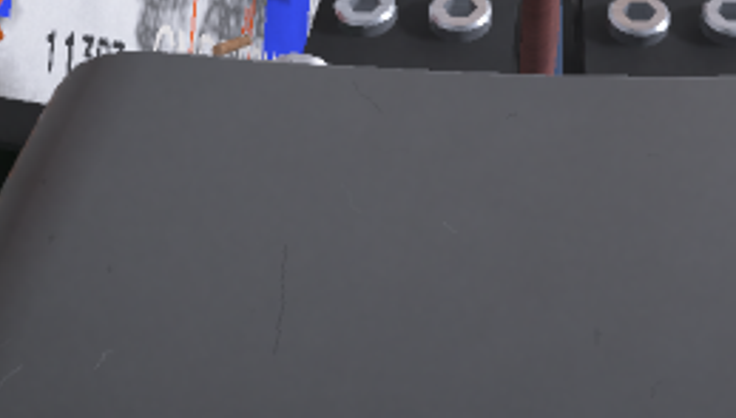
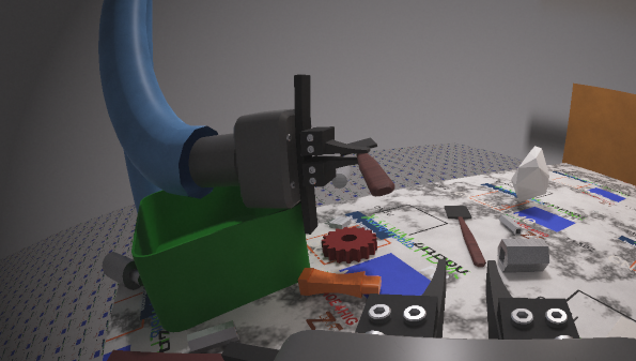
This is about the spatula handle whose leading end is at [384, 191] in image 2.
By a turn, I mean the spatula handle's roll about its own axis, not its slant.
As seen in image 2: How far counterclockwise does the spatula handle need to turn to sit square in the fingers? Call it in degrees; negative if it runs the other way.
-12
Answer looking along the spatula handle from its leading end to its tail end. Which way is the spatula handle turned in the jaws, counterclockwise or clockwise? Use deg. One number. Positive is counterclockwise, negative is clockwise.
12
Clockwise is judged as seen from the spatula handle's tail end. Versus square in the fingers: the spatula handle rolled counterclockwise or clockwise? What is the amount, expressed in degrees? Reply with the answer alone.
clockwise, 12°
